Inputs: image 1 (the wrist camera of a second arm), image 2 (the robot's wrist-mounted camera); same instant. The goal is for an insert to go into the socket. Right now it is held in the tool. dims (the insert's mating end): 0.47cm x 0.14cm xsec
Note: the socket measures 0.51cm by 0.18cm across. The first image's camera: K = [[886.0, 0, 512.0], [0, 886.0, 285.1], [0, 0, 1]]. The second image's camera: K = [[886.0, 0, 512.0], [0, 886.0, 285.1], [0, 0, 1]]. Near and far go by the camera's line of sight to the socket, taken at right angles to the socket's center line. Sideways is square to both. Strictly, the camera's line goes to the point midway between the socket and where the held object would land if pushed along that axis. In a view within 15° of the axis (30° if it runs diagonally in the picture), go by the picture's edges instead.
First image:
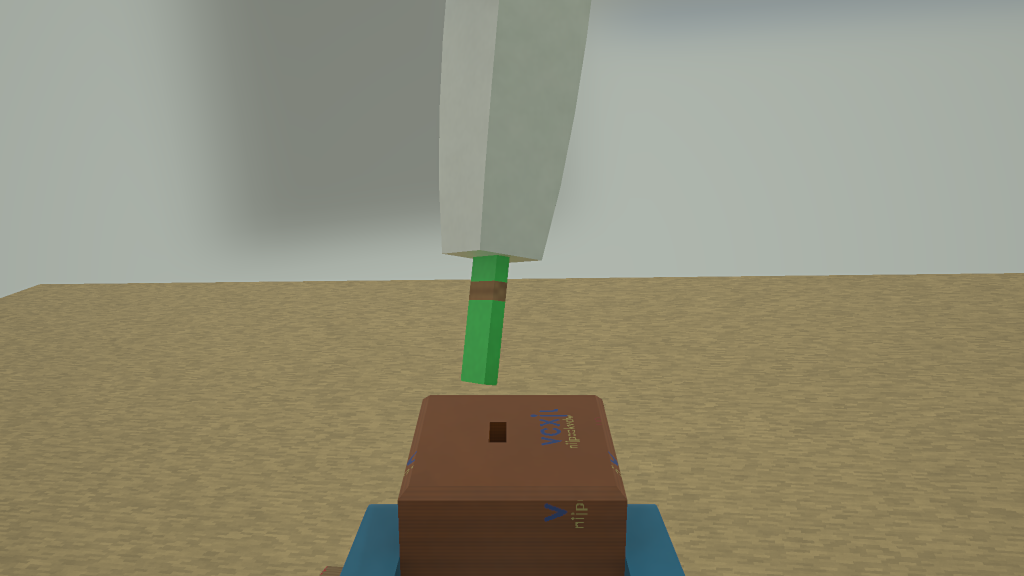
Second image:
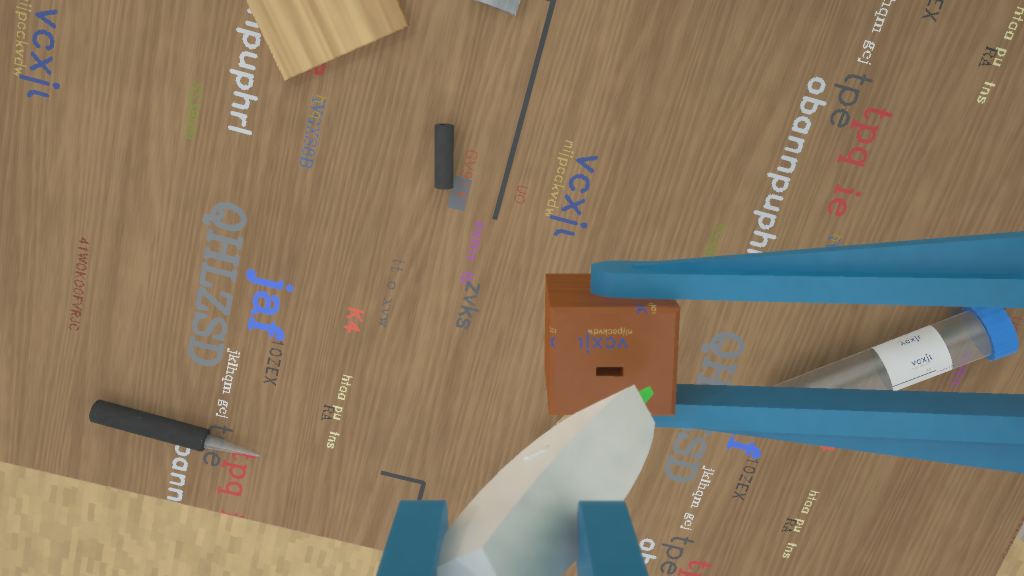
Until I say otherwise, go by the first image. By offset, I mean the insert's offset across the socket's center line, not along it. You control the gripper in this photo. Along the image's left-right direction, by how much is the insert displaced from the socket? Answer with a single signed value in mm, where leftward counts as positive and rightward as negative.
+2 mm
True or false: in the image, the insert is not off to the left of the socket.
False
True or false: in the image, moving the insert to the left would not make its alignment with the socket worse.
False
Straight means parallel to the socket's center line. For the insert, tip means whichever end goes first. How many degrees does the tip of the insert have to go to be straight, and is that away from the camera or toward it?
20°, away from the camera
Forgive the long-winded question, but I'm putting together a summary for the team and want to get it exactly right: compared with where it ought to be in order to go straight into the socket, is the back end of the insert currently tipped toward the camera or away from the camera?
Away
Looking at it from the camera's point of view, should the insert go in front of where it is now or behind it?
behind
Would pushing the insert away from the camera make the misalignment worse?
No
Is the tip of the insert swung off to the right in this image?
No.
